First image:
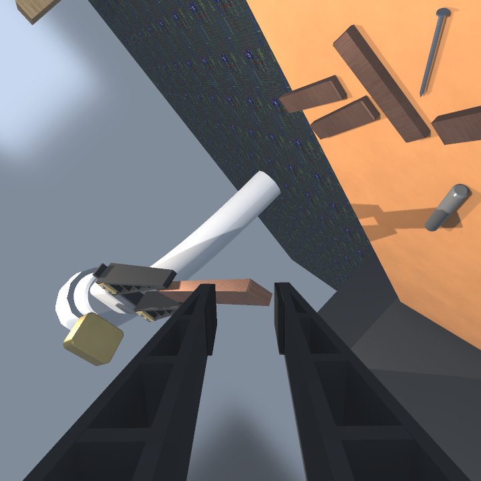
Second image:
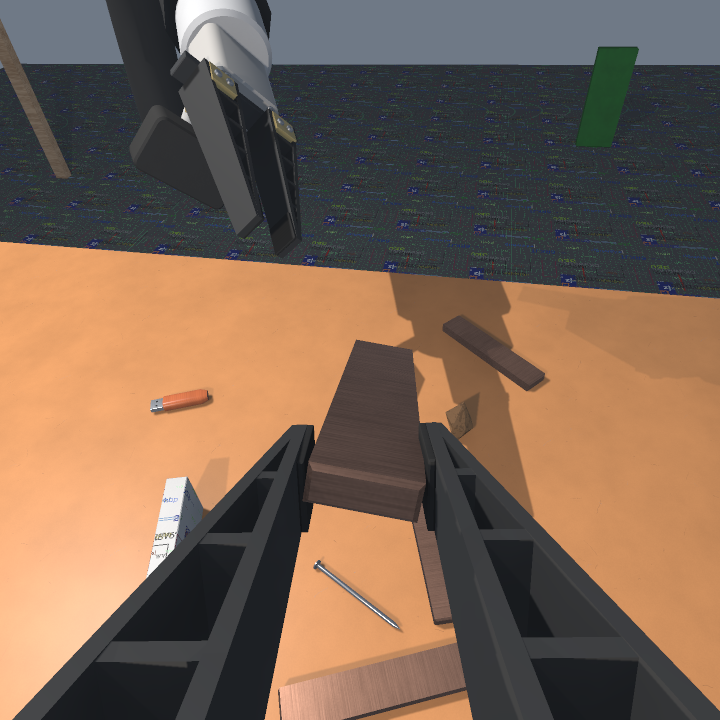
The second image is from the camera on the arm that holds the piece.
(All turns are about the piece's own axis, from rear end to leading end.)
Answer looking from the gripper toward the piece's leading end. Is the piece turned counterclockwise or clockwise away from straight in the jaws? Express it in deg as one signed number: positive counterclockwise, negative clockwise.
-11

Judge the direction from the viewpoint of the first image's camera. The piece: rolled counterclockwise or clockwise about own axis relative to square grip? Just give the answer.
counterclockwise

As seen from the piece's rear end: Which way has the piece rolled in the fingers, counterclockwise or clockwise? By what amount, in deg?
clockwise, 11 deg
